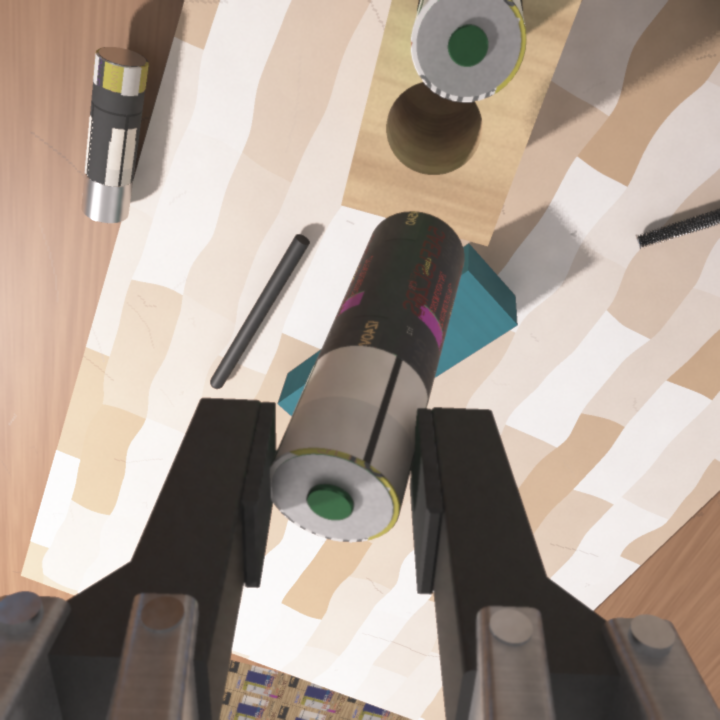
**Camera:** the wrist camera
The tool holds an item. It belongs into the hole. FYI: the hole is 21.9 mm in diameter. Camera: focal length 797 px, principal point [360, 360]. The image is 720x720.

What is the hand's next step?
Tilt the item's rear end 6° right and 5° to the near side, pivoting on its leading end. Move the item 18.8 mm to the near side. Then push it straight in.
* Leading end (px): [416, 253]
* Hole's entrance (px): [434, 129]
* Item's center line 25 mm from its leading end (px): [392, 322]
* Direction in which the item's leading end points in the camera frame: [0.23, -0.63, 0.74]
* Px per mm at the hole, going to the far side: 4.3
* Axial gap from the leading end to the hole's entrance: 24.9 mm
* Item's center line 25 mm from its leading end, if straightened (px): [407, 314]
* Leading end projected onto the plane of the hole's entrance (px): [422, 205]
